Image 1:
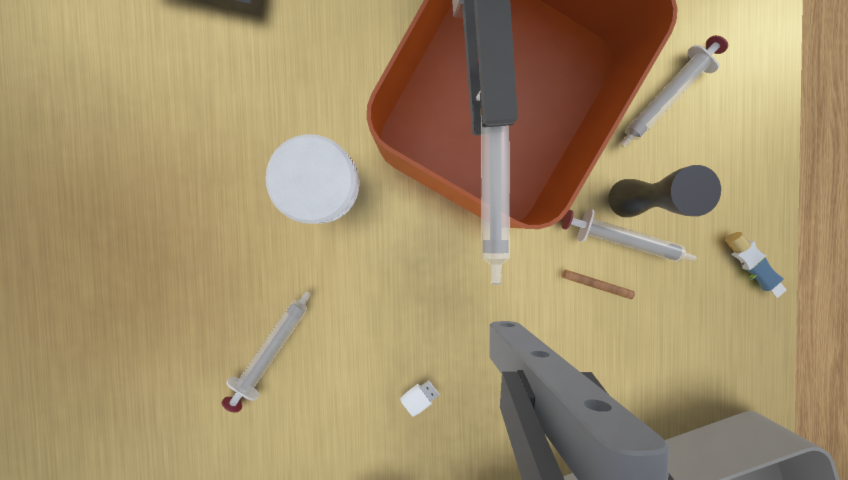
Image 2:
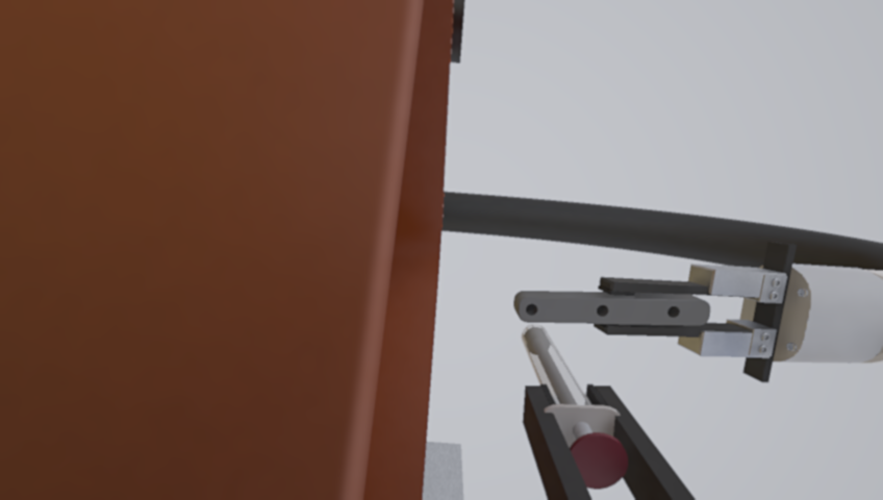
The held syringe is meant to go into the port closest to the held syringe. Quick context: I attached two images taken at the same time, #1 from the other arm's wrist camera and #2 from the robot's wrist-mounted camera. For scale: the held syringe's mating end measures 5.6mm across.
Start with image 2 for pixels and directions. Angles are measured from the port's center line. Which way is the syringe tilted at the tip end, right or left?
Right

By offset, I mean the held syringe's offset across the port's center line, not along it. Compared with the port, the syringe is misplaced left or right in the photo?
Left

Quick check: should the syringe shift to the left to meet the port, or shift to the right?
It should shift to the right.

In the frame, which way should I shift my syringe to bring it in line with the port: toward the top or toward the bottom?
top
